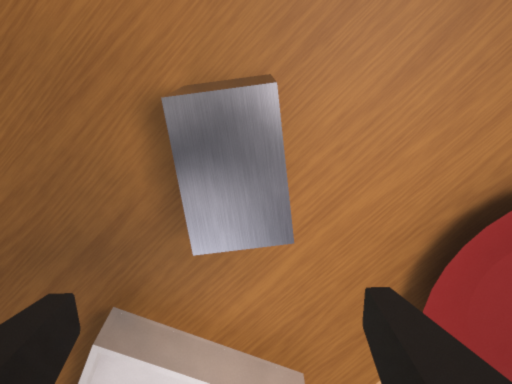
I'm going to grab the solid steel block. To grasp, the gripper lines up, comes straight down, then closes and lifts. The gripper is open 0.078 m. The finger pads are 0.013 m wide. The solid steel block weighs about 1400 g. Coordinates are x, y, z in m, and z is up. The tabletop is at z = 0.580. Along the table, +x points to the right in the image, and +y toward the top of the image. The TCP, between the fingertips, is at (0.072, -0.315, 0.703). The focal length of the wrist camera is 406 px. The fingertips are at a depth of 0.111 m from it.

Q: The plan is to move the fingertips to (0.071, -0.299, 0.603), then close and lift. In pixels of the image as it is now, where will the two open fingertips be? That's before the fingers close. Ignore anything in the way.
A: (153, 161) and (312, 158)

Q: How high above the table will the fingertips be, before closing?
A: 0.023 m

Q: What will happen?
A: It's held firmly, and lifts cleanly.
